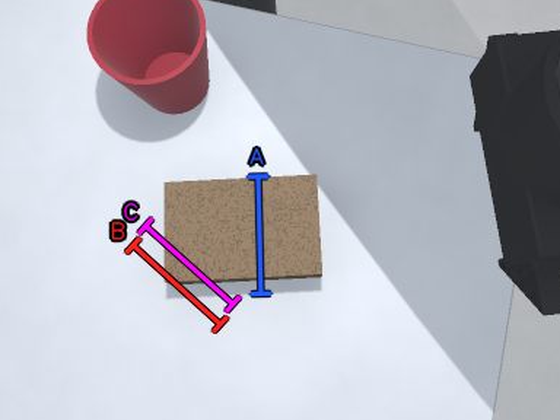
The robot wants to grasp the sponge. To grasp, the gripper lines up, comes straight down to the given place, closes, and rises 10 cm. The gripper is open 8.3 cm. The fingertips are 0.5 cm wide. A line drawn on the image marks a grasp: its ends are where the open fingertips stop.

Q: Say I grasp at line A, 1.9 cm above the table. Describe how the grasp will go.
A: It's held firmly, and lifts cleanly.
